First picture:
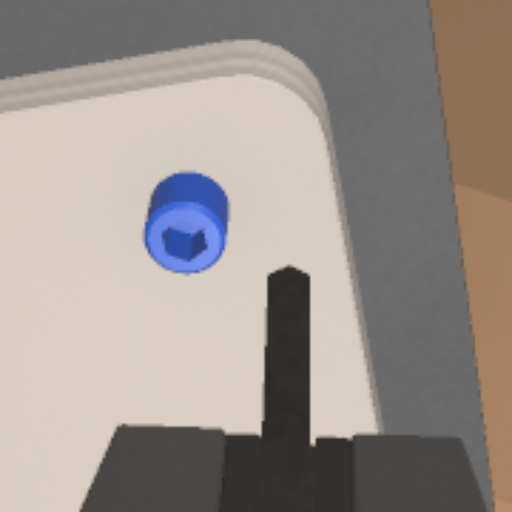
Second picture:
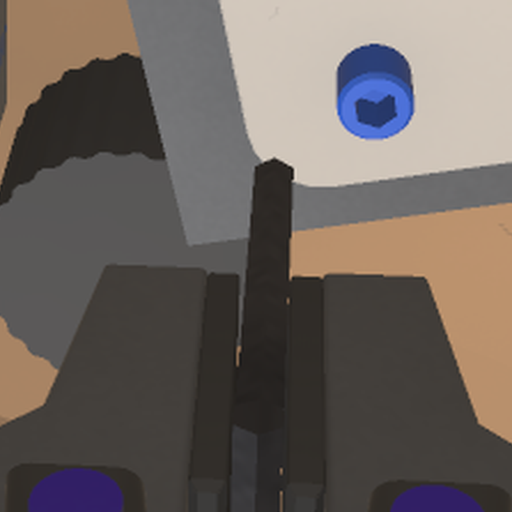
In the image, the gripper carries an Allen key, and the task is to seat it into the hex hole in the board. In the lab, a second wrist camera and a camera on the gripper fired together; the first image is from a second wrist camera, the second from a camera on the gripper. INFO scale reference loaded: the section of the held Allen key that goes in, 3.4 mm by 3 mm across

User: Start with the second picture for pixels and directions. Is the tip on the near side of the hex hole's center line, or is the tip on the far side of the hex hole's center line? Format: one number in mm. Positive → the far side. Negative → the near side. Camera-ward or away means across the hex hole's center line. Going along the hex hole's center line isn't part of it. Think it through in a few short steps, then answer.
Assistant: The second picture: tip at (273, 175), hex hole at (375, 109)
The first picture: tip at (288, 283), hex hole at (184, 240)
Let g be the gap along the axis, d the offset away from the second picture's camera, and s the offset to the right in the second picture
s ≈ -8.0 mm
In the second picture it looks 4.4 mm out along the axis: 0.5 g + 0.86 d + 0.06 s = 4.4
In the first picture it looks 1.8 mm out along the axis: 0.5 g - 0.85 d + 0.18 s = 1.8
Solving: g = 8.1 mm, d = 1.0 mm
=> 1.0
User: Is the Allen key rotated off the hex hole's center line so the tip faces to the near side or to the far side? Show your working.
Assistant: Tip at (273, 175)
30 mm back along its center line: (259, 420)
If it were straight, that would be at (264, 444)
The difference has a component of 22.5 px to the near side
At about 12.49 px/mm, that's 22.5 / 12.49 = 1.8 mm
Its back end leans asin(1.8 / 30) = 3° that way, so its tip points to the far side
=> Far side
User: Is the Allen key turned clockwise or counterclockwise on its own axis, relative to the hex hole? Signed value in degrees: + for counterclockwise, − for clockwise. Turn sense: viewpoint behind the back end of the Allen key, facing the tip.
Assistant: -12
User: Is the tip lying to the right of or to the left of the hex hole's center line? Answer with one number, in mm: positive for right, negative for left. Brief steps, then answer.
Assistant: Tip at (273, 175), hex hole at (375, 109)
Gap along the axis ≈ 8.1 mm
Pushed straight in, it lands at (275, 121)
Its miss has a component of 100.3 px left
Scale that way ≈ 12.52 px/mm
Offset = 100.3 / 12.52 = 8.0 mm
=> -8.0
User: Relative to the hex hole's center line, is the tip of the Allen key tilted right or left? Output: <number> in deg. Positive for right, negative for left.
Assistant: 1
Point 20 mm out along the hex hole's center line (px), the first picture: (161, 393)
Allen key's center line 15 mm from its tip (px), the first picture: (286, 418)
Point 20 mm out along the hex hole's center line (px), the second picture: (386, 255)
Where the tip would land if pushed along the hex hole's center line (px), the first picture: (291, 227)
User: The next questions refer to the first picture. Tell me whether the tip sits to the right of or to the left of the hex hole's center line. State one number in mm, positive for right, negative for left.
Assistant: 7.8
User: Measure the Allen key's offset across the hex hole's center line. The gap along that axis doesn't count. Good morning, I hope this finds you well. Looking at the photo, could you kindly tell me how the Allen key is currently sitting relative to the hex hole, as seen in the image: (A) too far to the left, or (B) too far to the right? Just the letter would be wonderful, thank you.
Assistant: B
